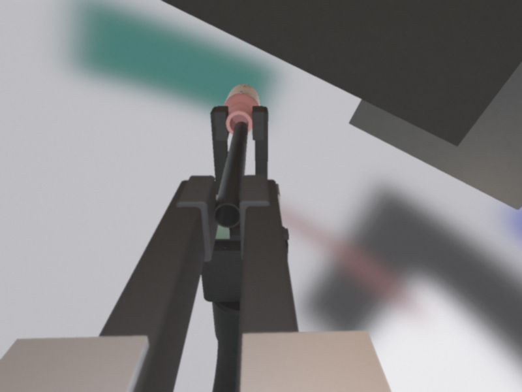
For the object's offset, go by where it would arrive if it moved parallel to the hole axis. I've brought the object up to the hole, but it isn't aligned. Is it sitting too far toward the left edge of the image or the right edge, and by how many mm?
The right edge, 2 mm
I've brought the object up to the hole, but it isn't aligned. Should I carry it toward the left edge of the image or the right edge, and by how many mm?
The left edge, 2 mm
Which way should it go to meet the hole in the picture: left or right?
Left
